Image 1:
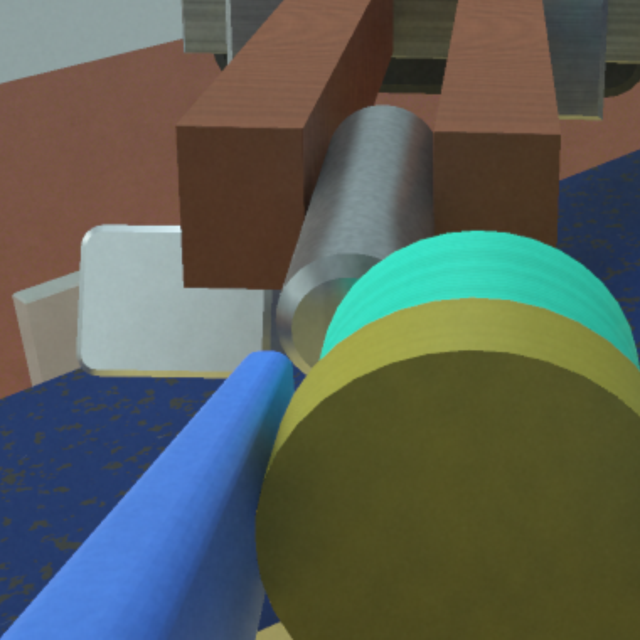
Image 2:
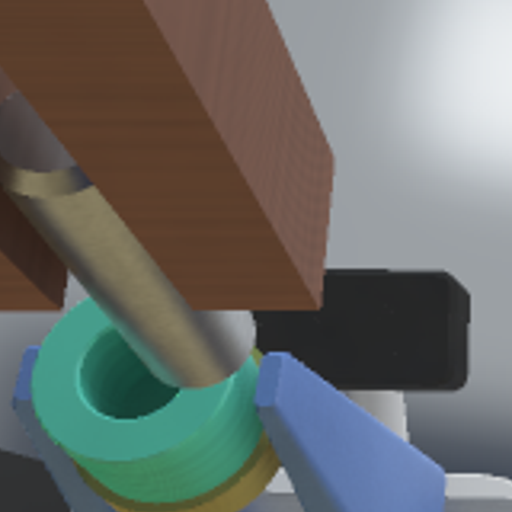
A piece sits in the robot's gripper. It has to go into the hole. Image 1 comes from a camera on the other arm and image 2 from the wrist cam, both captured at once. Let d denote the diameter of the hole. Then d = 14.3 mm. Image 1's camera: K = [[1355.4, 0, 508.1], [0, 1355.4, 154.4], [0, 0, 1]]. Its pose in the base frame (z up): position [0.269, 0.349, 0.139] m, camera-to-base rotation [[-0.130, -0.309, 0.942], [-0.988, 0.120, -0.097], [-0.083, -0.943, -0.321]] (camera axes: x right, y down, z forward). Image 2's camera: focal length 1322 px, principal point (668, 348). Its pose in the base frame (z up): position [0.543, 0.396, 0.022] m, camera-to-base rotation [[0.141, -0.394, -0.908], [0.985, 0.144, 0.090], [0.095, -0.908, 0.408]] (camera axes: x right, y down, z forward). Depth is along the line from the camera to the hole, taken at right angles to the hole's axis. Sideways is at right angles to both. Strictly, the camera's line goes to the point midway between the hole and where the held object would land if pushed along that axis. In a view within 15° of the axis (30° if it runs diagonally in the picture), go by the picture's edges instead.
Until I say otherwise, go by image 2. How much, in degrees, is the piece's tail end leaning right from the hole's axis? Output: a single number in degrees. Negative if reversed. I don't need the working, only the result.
1
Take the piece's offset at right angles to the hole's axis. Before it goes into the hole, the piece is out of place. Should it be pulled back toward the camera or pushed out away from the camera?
Pushed out
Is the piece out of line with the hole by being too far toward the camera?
Yes
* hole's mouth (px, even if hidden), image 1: (479, 375)
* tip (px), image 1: (349, 330)
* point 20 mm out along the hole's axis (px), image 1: (483, 276)
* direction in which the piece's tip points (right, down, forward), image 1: [0.02, 0.33, -0.94]
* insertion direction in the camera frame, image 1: [0.00, 0.33, -0.94]
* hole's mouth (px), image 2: (133, 368)
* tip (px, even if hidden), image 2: (202, 343)
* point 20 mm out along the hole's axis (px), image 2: (73, 299)
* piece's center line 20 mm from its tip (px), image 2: (151, 268)
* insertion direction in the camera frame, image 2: [-0.01, 0.42, 0.91]
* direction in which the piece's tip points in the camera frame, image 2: [-0.03, 0.42, 0.91]
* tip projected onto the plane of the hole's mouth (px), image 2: (223, 372)
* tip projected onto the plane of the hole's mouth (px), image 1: (338, 380)
